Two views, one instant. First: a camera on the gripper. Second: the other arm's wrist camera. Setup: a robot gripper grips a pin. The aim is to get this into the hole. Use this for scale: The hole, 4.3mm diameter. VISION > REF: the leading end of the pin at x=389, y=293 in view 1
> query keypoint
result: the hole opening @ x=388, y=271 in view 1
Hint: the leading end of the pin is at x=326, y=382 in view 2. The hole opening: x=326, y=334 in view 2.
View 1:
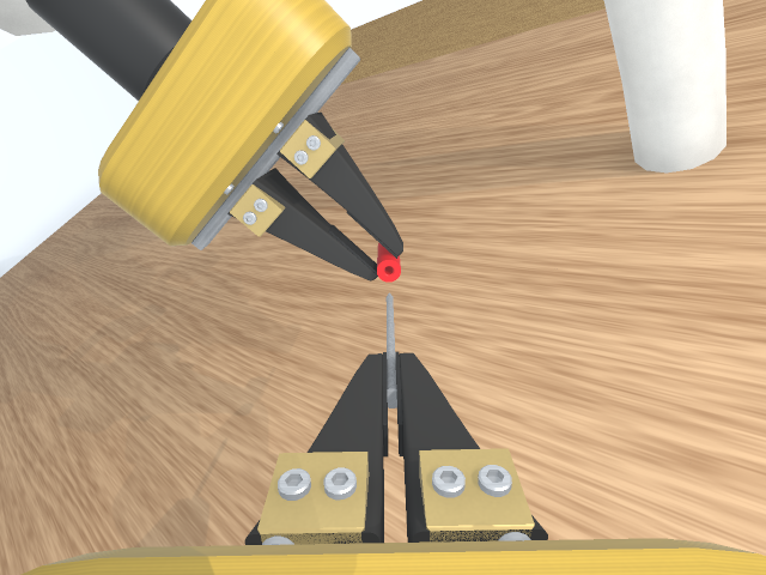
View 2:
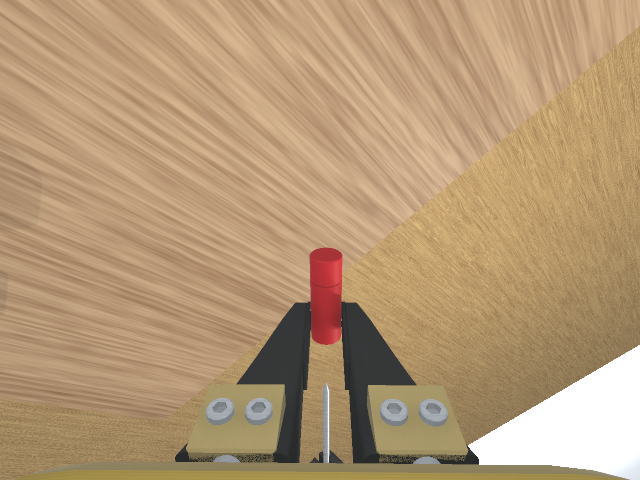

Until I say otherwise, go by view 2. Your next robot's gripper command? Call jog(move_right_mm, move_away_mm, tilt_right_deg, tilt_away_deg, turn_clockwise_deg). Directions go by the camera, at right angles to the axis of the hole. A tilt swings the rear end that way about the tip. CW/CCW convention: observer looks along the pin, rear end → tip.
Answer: jog(0.0, 0.0, 0, 0, 0)
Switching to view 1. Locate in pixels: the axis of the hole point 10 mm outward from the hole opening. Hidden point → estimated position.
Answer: x=389, y=279
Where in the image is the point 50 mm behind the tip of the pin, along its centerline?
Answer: x=391, y=357
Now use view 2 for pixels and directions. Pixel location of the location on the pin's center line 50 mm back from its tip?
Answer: x=326, y=460
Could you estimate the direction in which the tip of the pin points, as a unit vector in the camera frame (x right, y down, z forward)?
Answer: [-0.01, -0.91, -0.41]
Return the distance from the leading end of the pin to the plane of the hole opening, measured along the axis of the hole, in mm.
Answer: 25.4 mm
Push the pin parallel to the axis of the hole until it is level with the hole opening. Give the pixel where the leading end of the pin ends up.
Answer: x=326, y=334
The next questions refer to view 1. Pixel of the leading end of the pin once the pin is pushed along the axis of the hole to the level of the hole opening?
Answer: x=388, y=271
